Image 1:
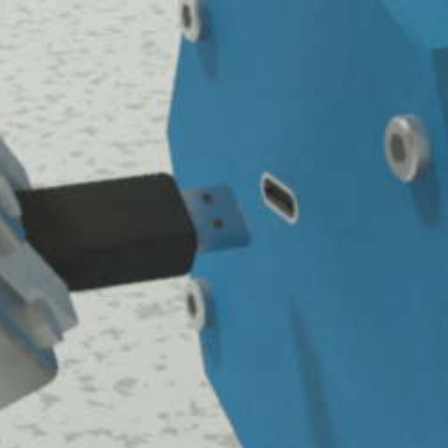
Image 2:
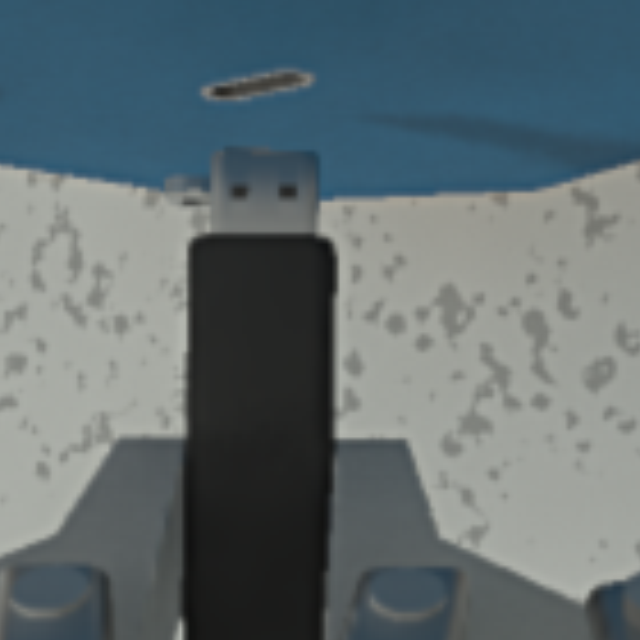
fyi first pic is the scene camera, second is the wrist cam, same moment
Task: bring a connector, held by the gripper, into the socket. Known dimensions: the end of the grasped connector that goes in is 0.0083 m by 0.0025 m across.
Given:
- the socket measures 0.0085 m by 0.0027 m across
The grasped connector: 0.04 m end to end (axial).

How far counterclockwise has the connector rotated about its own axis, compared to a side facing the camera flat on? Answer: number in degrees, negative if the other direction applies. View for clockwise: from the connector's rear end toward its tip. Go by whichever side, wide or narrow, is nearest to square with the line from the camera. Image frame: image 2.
5

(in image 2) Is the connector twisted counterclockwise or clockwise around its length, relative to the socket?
clockwise

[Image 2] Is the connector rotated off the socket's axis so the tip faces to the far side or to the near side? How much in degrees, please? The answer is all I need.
0 deg

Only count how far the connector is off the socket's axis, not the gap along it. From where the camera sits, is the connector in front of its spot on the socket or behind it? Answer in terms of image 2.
behind

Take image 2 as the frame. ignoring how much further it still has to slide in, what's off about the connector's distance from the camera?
it's too far
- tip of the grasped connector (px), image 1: (238, 214)
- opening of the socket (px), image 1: (279, 197)
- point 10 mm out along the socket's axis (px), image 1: (196, 209)
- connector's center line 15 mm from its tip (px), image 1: (111, 232)
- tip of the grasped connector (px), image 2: (265, 153)
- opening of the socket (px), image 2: (256, 85)
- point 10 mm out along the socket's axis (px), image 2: (256, 214)
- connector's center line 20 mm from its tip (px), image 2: (261, 413)
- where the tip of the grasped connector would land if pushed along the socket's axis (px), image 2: (265, 90)
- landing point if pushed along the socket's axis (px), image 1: (278, 208)
